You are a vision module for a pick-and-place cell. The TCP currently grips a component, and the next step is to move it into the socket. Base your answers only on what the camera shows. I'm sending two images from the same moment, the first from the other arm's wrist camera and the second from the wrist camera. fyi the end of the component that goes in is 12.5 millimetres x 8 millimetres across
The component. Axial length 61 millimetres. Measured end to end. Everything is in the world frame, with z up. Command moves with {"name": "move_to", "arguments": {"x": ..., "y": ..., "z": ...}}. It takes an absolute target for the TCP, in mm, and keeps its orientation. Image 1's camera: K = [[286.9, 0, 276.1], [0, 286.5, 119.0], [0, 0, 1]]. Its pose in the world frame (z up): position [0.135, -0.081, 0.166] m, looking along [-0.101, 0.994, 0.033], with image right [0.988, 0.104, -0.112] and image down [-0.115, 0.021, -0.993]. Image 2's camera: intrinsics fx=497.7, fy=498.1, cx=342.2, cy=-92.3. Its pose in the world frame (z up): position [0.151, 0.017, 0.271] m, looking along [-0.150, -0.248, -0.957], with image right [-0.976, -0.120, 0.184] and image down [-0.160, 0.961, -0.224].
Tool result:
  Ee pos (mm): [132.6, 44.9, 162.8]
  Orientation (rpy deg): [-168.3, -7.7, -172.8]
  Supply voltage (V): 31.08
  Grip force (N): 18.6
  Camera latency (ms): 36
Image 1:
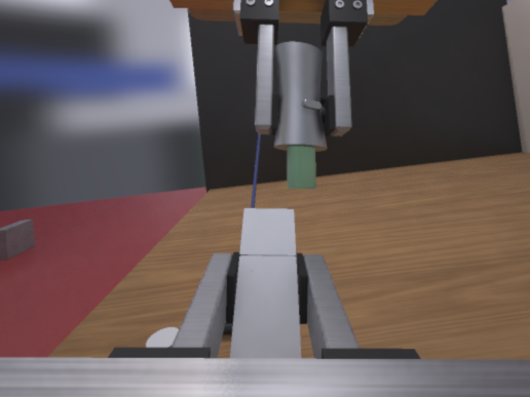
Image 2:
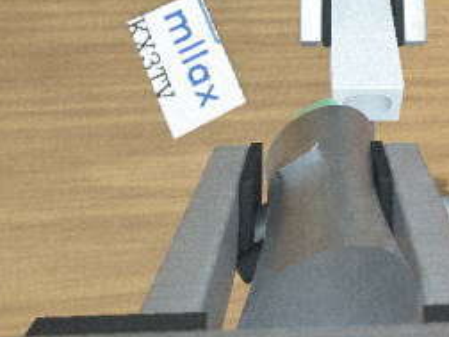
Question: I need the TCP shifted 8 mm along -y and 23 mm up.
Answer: {"name": "move_to", "arguments": {"x": 132.6, "y": 36.9, "z": 185.8}}
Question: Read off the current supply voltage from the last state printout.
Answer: 31.08 V
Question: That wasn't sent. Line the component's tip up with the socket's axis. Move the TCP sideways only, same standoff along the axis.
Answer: {"name": "move_to", "arguments": {"x": 118.2, "y": 48.4, "z": 159.0}}
